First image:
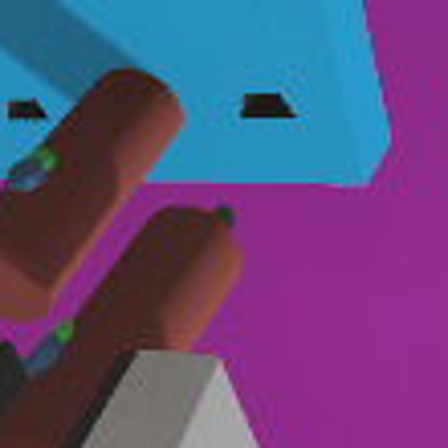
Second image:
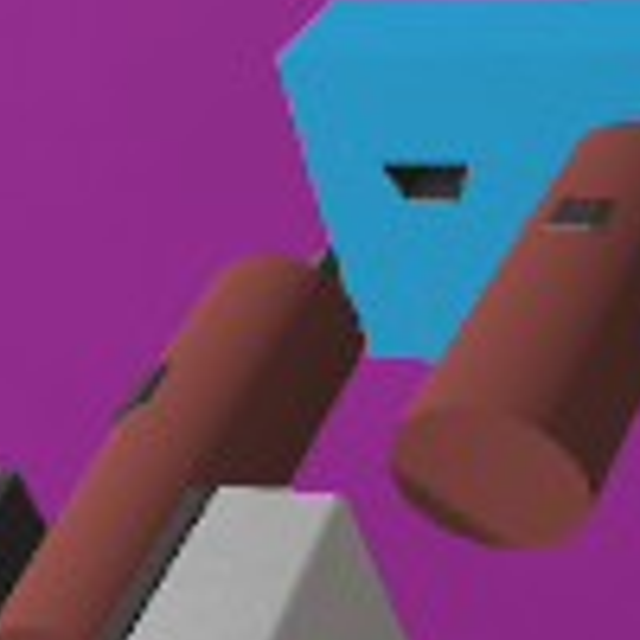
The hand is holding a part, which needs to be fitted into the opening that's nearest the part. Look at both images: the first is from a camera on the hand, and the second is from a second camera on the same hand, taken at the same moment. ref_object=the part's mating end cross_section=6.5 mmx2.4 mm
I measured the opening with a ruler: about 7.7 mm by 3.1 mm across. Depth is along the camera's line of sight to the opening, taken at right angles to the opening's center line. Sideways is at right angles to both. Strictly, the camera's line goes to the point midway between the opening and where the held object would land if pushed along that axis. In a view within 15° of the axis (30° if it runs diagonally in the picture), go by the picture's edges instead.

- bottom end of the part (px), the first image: (219, 212)
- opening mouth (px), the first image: (264, 106)
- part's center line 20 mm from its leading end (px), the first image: (131, 336)
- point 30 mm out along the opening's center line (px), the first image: (147, 275)
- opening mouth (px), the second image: (428, 182)
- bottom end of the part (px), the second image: (322, 263)
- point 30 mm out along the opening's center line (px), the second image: (249, 439)
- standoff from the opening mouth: 15.6 mm
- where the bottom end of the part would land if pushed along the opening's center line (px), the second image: (413, 143)
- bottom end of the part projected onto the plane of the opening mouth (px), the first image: (275, 130)
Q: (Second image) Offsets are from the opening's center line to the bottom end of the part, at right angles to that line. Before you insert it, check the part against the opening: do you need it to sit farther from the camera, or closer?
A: Farther
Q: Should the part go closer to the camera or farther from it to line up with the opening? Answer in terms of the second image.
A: Farther
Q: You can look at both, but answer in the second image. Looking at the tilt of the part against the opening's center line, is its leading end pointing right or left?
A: left
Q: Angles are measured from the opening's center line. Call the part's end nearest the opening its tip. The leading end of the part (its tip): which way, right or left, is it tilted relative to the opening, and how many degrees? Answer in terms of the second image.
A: Left, 2°
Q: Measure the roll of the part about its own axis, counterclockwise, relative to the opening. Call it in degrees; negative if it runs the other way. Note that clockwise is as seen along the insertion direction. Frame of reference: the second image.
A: +29
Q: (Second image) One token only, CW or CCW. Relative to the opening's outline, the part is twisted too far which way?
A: CCW
